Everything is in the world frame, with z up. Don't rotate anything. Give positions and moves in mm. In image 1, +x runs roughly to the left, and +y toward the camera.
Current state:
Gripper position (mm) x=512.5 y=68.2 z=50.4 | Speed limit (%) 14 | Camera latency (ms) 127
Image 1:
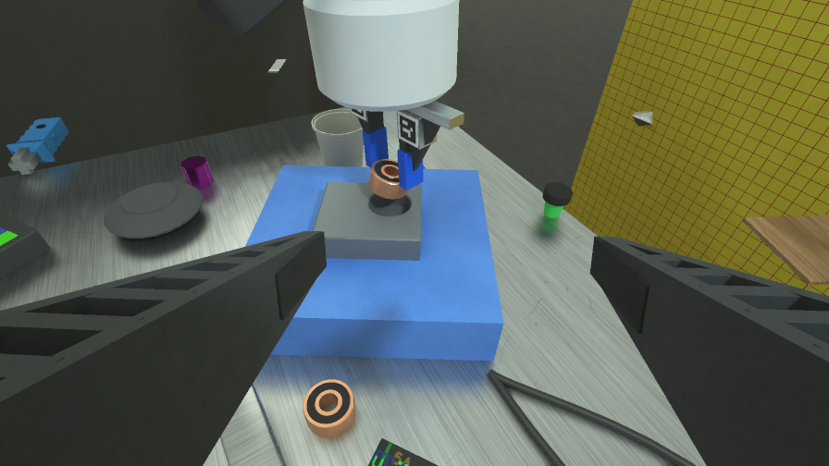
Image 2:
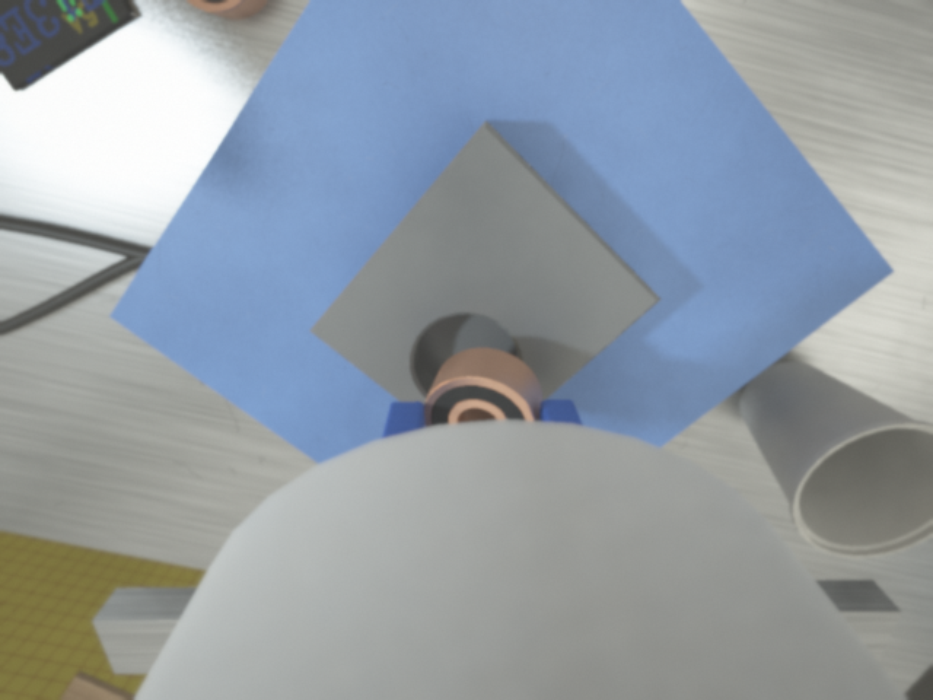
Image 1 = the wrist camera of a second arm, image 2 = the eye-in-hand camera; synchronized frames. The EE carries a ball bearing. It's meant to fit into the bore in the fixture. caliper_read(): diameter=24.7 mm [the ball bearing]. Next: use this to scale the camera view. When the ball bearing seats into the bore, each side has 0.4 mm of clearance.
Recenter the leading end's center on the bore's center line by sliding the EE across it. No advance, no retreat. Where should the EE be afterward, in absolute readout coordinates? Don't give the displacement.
x=511.0 y=74.3 z=50.4

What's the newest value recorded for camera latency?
127 ms
